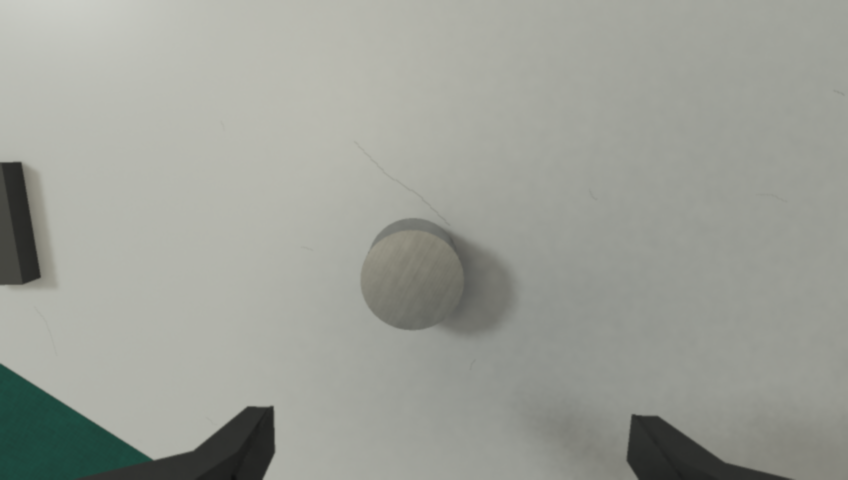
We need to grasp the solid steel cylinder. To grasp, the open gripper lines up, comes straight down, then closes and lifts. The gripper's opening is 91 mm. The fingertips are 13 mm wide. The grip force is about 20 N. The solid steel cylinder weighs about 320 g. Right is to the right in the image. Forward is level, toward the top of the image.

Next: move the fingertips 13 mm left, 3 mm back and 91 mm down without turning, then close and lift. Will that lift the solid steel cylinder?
No.

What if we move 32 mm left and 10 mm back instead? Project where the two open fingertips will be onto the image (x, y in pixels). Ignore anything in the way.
(153, 465) and (503, 473)

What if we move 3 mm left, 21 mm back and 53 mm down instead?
(310, 402) and (560, 407)
